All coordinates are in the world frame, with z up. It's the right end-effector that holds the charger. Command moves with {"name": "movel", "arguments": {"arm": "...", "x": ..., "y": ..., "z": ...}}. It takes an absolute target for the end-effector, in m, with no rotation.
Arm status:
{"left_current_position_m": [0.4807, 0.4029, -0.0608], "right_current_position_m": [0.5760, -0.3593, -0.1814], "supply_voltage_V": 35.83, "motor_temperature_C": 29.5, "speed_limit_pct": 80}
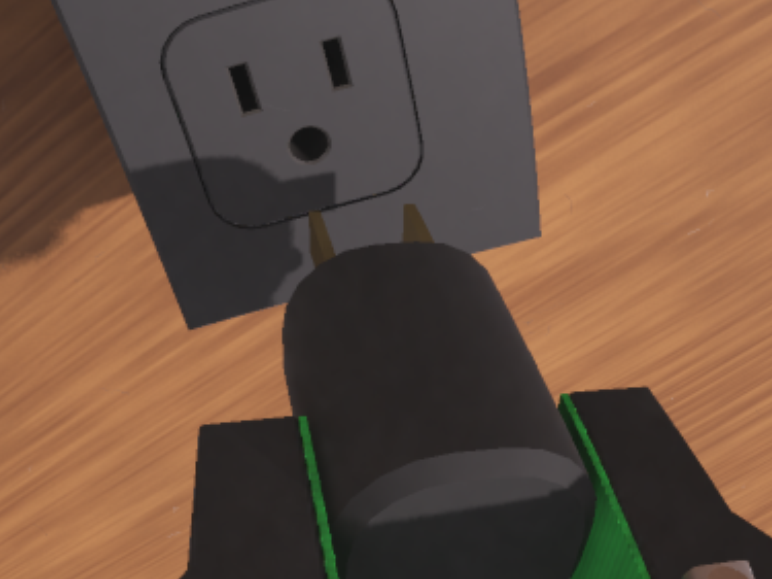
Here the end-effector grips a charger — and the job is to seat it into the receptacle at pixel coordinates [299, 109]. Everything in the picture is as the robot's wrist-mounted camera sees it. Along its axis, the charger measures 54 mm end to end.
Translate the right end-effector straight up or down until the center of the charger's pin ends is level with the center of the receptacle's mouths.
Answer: {"name": "movel", "arguments": {"arm": "right", "x": 0.5760, "y": -0.3593, "z": -0.1934}}
